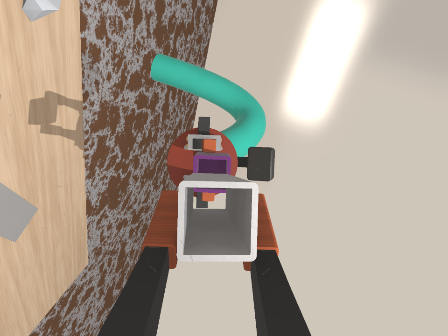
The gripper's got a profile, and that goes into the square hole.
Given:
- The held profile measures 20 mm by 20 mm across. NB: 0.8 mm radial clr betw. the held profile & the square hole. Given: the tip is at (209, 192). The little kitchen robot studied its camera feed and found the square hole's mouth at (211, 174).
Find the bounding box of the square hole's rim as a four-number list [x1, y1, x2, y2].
[196, 158, 227, 189]
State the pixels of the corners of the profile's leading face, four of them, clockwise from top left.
(191, 172), (229, 173), (228, 212), (189, 211)
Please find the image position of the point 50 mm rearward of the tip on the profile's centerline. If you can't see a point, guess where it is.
(213, 205)
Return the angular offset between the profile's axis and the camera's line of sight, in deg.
5 degrees
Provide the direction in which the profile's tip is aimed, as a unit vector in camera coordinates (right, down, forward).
[-0.08, -0.01, 1.00]
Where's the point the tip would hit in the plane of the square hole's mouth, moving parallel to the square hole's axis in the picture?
(211, 174)
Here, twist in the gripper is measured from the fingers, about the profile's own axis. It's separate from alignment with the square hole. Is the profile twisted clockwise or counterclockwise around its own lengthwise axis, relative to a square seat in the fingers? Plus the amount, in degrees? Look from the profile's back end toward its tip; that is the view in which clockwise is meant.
counterclockwise, 1 degree
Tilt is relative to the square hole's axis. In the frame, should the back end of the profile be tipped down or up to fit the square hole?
down
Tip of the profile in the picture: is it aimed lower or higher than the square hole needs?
lower
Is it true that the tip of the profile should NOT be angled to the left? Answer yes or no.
yes
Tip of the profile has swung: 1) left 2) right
1
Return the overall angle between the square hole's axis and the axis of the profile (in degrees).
9 degrees
